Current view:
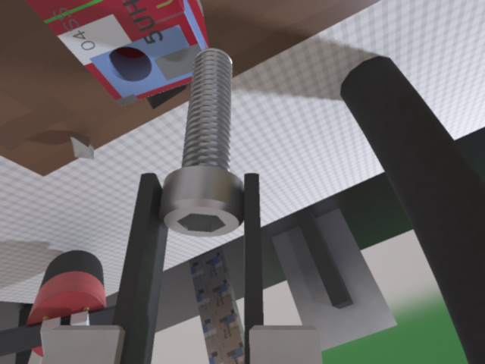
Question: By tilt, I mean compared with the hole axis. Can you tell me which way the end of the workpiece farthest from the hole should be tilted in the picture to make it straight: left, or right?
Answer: Right
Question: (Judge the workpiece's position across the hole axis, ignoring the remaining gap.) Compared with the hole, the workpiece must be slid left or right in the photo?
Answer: Left
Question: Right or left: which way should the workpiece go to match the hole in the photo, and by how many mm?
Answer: Left, 32.9 mm
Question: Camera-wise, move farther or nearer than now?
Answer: Farther
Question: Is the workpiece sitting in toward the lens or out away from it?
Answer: in
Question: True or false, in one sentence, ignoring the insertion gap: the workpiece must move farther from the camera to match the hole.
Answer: True, it must move farther from the camera.
